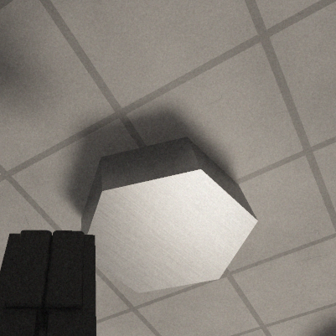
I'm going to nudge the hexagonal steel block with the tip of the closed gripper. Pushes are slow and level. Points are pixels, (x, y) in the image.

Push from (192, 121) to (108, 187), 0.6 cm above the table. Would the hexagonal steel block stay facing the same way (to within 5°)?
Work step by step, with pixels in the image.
In the image, it goes mostly left.
The center of mass is at (161, 219). Projected to the push's height, it's at (159, 211).
The push's line passes above the center of mass.
Pushing left, above the center of mass, turns it counterclockwise.
Answer: No
